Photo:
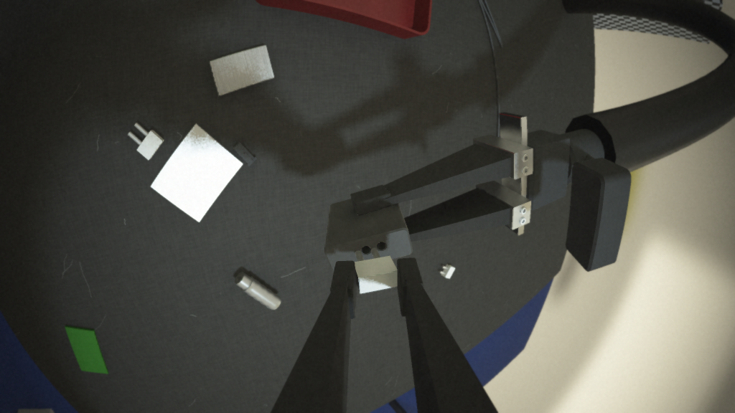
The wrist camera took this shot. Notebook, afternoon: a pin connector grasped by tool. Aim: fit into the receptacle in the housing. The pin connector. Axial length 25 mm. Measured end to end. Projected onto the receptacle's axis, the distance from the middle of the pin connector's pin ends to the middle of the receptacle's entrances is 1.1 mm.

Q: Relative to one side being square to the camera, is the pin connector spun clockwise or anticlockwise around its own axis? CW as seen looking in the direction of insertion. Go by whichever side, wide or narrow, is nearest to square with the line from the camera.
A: Clockwise
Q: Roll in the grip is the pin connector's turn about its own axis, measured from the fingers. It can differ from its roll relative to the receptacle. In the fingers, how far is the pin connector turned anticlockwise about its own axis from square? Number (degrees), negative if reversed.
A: 0
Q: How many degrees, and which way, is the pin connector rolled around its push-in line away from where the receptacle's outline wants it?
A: 12° clockwise.
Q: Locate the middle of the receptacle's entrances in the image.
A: [373, 248]
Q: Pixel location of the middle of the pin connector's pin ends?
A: [366, 251]
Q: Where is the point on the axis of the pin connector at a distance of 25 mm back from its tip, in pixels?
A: [378, 282]
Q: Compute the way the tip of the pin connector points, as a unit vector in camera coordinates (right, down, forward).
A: [-0.22, -0.39, 0.89]
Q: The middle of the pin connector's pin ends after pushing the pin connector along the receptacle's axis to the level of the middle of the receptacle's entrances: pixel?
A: [366, 250]
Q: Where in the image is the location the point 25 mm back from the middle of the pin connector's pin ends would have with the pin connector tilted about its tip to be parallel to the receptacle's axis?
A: [369, 285]
